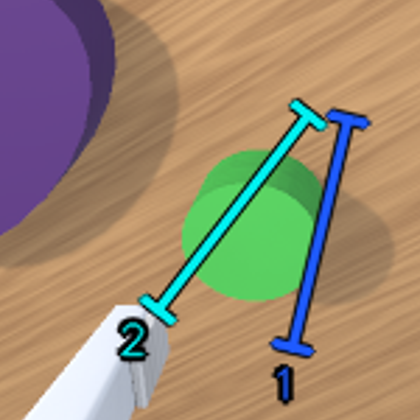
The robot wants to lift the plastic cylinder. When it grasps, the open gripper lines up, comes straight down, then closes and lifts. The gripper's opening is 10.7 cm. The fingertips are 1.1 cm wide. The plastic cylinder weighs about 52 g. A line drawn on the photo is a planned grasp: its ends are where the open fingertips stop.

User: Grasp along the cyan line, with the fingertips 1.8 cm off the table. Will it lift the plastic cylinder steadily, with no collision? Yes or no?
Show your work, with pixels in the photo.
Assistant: Open fingertips: (158, 310) and (308, 115)
Way in: clear.
The fingers overlap it by 0.9 cm from their tips.
Width at the pads: 4.9 cm
Once gripped, the pads press on it about 10° from head-on.
Weight: about 52 g
Center of mass: (257, 224), 1.1 cm horizontally from the middle of where it's gripped
The pads can hold that.
Answer: Yes
